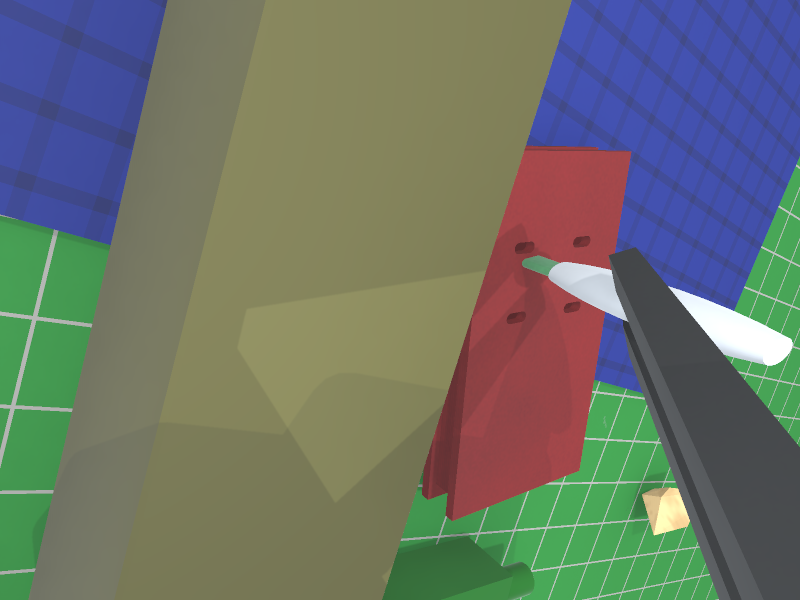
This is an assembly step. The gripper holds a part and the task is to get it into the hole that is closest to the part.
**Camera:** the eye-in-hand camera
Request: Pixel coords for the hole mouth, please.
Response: (524, 247)
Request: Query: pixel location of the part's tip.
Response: (531, 261)
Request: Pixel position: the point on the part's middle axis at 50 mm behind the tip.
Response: (773, 350)
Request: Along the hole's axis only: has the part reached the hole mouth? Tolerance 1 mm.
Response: yes
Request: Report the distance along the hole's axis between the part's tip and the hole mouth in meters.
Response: 0.0004 m
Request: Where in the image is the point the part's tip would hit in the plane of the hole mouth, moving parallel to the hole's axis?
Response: (529, 260)
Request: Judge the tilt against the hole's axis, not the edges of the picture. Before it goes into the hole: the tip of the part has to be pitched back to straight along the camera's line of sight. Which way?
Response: Toward the lens
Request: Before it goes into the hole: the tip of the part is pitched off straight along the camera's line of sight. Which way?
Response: Away from the lens
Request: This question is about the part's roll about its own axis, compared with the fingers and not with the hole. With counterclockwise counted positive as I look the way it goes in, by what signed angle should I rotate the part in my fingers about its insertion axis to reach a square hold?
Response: 19°
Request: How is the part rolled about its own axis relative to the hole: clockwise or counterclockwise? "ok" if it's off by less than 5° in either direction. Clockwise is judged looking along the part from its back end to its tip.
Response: counterclockwise
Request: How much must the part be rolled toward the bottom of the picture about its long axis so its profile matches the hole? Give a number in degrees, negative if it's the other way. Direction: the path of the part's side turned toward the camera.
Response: -9
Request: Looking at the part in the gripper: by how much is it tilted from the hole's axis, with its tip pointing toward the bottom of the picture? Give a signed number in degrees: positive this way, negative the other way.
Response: -1
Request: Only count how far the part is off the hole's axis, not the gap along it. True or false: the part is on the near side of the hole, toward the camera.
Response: False
